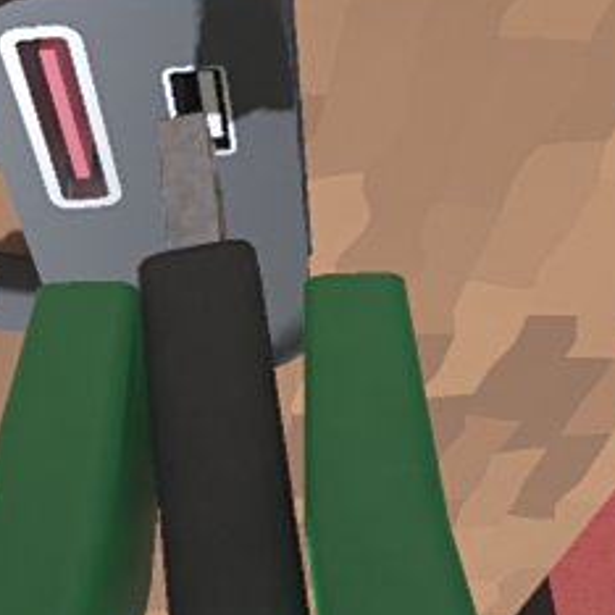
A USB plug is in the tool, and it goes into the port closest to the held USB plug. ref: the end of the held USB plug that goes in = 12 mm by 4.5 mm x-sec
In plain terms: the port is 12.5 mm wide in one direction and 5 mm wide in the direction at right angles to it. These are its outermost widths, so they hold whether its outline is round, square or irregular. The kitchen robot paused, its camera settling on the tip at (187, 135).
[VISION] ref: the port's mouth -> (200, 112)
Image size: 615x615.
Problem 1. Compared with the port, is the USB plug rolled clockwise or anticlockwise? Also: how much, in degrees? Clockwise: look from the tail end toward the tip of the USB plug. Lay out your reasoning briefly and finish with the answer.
Across its tip, its midline runs from (162, 139) to (211, 131)
Matched to the port, that would run from (162, 139) to (211, 131)
So it's rolled about 0°
Answer: 0°

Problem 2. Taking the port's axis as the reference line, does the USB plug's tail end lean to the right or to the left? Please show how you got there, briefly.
Tip at (187, 135)
30 mm back along its center line: (230, 503)
If it were straight, that would be at (176, 477)
The difference has a component of 56.7 px to the right
At about 13.46 px/mm, that's 56.7 / 13.46 = 4.2 mm
Its tail end leans asin(4.2 / 30) = 8° that way, so its tip points to the left
Answer: right

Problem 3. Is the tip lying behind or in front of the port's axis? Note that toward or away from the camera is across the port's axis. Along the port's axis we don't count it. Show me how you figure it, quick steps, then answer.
Tip at (187, 135), port at (200, 112)
Gap along the axis ≈ 3.9 mm
Pushed straight in, it lands at (188, 101)
Its miss has a component of 10.7 px toward the viewer
Scale that way ≈ 6.78 px/mm
Offset = 10.7 / 6.78 = 1.6 mm
Answer: in front

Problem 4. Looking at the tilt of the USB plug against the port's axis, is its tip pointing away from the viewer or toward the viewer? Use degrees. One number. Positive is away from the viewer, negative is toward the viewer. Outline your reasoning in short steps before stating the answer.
If it were straight, the USB plug would be seen about 52° from end-on
It's seen about 72° from end-on
Its tail end leans 72 - 52 = 20° away from the viewer, so its tip points toward the viewer
Answer: -20

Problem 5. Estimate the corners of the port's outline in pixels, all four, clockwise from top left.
(166, 71), (220, 67), (232, 150), (182, 154)

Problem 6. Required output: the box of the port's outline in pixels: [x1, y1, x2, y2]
[166, 67, 232, 154]

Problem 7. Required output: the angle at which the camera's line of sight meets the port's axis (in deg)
51°

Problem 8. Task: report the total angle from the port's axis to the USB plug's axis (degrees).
21°
